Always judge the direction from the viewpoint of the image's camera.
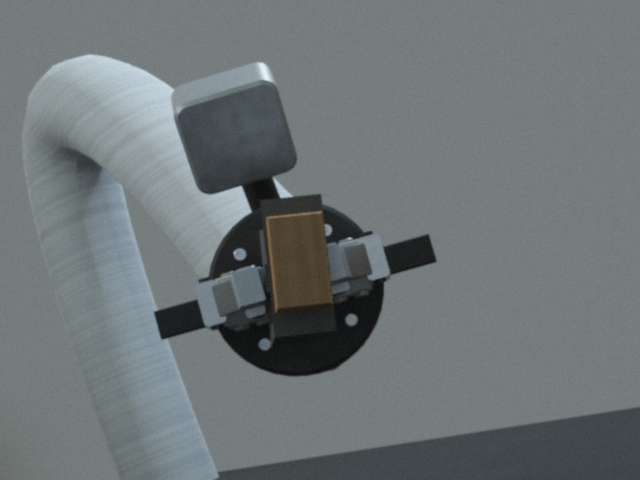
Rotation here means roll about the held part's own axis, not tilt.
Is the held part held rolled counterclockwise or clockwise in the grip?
Clockwise
